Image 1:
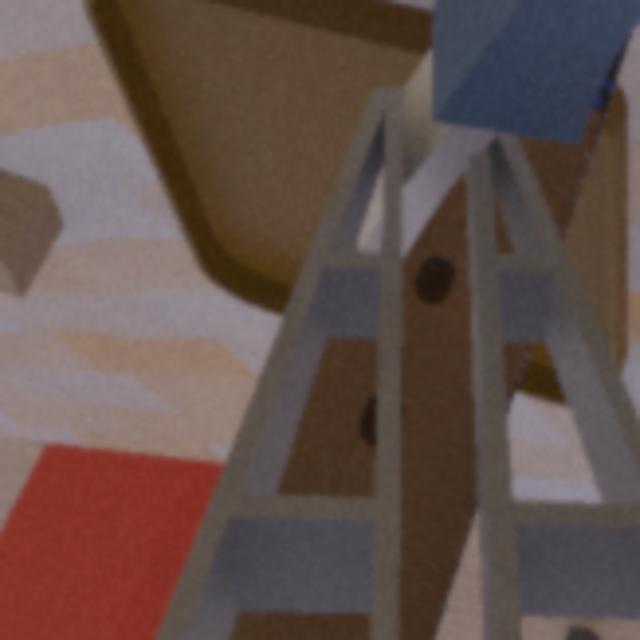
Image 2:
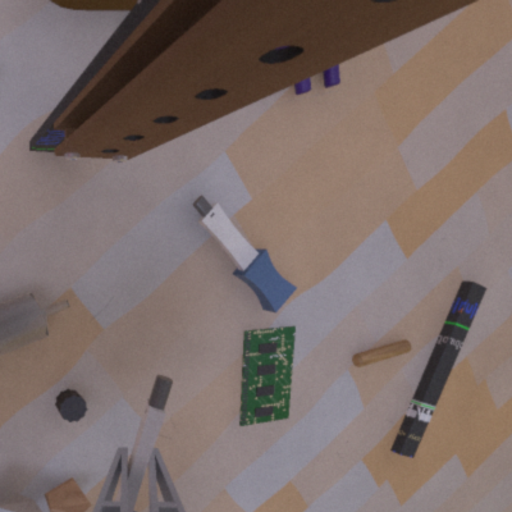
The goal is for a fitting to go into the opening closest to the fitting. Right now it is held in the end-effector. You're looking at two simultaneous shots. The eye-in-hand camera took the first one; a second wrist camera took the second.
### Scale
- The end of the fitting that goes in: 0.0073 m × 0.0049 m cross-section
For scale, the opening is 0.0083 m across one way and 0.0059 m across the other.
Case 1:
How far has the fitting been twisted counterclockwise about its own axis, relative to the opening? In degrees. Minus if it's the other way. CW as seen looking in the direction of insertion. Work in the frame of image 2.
20

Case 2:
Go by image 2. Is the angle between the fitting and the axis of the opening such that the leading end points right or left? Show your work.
Leading end at [165, 378]
30 mm back along its center line: [135, 470]
If it were straight, that would be at [162, 471]
The difference has a component of 27.0 px left
At about 3.27 px/mm, that's 27.0 / 3.27 = 8.3 mm
Its tail end leans asin(8.3 / 30) = 16° that way, so its leading end points right
Answer: Right

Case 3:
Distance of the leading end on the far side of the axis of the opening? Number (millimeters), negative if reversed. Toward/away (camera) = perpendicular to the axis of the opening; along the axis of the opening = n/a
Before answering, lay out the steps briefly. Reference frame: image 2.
Image 2: leading end at [165, 378], opening at [165, 119]
Image 1: leading end at [362, 225], opening at [381, 419]
Let g be the gap along the axis, d the offset away from image 2's camera, and s the offset to the right in image 2
s ≈ 1.6 mm
In image 2 it looks 67.0 mm out along the axis: 0.98 g + 0.22 d = 67.0
In image 1 it looks 20.6 mm out along the axis: 0.33 g + 0.94 d - 0.03 s = 20.6
Solving: g = 68.9 mm, d = -2.2 mm
Answer: -2.2

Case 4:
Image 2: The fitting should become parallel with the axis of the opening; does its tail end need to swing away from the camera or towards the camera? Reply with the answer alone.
Away
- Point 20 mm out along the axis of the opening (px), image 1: [380, 368]
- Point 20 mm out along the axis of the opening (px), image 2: [163, 201]
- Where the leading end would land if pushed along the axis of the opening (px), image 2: [172, 117]
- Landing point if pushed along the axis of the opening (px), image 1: [371, 438]
